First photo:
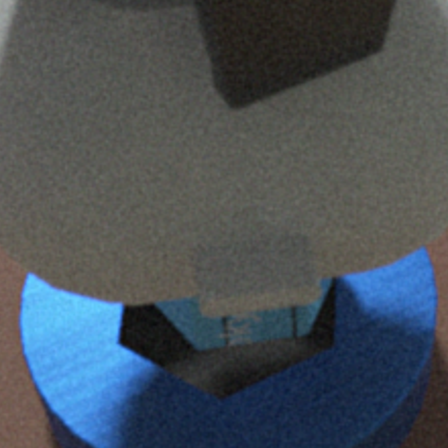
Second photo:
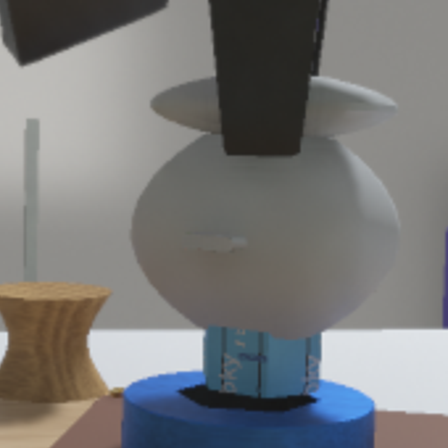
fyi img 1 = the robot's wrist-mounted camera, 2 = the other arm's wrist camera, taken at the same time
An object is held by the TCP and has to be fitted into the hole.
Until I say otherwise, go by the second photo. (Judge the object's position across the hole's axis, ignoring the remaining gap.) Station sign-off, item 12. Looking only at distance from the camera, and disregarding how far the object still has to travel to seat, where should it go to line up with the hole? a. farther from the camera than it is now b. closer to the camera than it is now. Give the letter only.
b
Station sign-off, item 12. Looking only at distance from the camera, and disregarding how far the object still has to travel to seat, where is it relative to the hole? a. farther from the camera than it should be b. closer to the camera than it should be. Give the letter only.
a
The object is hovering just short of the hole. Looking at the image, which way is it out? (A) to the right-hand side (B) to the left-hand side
A
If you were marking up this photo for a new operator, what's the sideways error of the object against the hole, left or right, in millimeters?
Right, 3 mm
